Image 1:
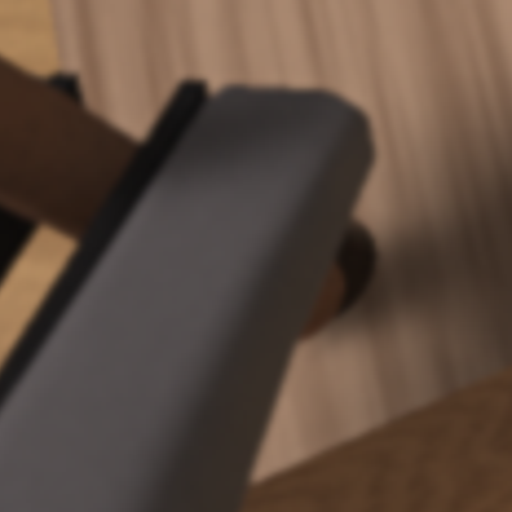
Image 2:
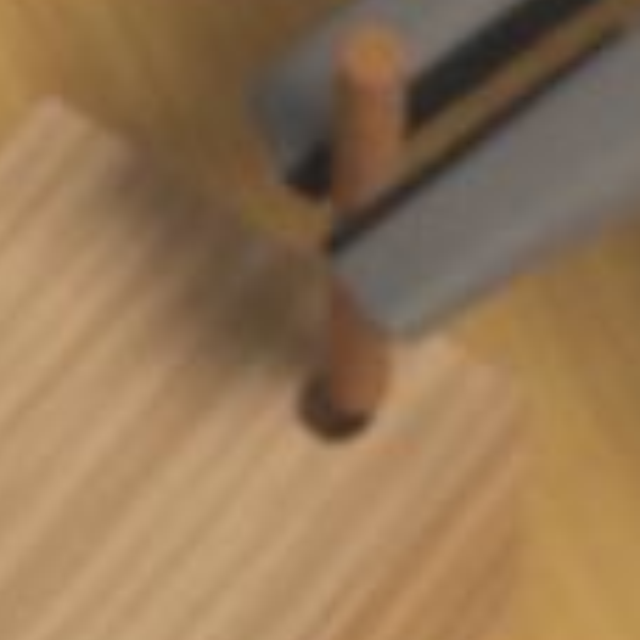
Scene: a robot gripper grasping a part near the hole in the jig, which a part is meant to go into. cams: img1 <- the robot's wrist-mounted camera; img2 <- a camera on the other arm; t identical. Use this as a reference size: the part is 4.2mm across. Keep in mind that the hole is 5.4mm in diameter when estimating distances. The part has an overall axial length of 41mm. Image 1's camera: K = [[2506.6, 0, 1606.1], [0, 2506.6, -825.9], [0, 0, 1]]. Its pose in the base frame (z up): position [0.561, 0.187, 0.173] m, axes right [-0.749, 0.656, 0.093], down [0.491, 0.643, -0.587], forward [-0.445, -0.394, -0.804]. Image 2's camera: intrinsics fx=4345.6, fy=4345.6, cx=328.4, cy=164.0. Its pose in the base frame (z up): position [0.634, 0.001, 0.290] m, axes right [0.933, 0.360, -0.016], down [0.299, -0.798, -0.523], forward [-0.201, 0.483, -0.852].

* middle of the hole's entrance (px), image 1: (319, 269)
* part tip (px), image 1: (300, 299)
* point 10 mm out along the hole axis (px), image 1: (251, 219)
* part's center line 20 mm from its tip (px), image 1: (143, 210)
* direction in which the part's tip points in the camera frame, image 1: [-0.09, 0.56, 0.82]
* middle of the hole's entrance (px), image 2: (335, 407)
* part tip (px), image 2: (357, 388)
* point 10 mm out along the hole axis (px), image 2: (333, 334)
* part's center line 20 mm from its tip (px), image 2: (364, 233)
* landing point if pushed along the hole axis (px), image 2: (357, 397)
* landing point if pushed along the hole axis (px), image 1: (308, 304)

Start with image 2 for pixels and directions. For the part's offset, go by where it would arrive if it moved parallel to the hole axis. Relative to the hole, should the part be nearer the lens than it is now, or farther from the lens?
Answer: Nearer

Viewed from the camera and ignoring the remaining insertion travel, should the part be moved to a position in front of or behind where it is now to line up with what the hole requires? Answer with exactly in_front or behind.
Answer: in_front

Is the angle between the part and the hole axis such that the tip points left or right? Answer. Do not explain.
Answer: left
